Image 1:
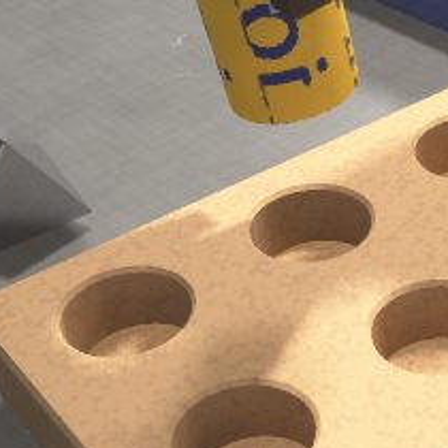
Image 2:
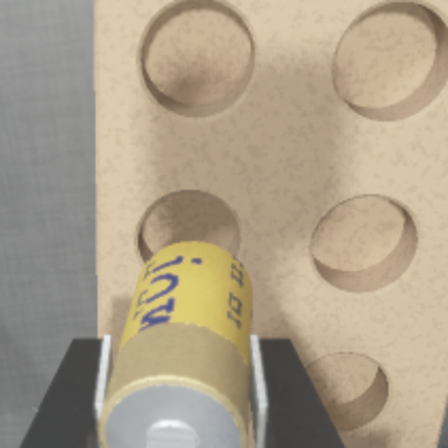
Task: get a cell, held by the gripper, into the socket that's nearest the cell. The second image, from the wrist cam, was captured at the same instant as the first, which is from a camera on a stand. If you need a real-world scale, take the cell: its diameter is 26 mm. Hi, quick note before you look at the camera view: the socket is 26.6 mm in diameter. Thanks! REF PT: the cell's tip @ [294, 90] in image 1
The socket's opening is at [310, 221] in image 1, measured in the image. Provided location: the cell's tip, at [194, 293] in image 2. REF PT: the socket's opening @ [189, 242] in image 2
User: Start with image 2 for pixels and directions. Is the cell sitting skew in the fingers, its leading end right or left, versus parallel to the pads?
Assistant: right
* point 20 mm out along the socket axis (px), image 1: [297, 139]
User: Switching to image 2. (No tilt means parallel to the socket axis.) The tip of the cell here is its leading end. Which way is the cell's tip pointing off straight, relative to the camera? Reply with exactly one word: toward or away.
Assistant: toward
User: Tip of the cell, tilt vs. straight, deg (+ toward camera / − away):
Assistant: 4°
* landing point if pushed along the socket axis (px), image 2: [191, 240]
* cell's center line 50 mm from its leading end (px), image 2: [172, 439]
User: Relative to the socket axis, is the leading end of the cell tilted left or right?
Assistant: right
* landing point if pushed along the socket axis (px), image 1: [314, 221]
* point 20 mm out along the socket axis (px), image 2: [190, 275]
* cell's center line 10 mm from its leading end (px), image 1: [281, 41]
